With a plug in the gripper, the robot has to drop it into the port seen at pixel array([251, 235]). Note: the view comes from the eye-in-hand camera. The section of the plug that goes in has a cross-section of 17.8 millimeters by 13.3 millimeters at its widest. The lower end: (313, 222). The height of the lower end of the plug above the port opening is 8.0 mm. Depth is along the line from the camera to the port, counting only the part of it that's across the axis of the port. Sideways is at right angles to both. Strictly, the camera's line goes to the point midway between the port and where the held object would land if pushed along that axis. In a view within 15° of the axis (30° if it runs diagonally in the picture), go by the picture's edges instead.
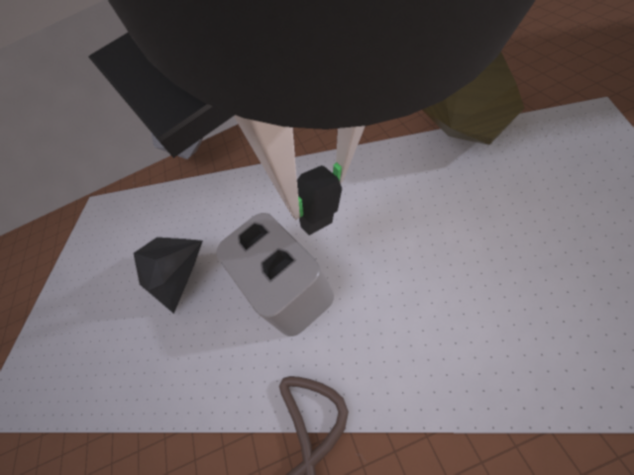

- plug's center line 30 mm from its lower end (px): (318, 184)
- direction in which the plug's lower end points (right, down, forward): [-0.09, 0.63, 0.77]
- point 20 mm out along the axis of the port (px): (238, 217)
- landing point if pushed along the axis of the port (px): (317, 229)

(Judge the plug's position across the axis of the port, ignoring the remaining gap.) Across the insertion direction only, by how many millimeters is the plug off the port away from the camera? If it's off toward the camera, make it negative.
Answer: -24.3 mm

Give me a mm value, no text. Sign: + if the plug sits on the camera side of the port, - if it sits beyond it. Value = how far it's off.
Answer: 24.3
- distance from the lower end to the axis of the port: 44.1 mm
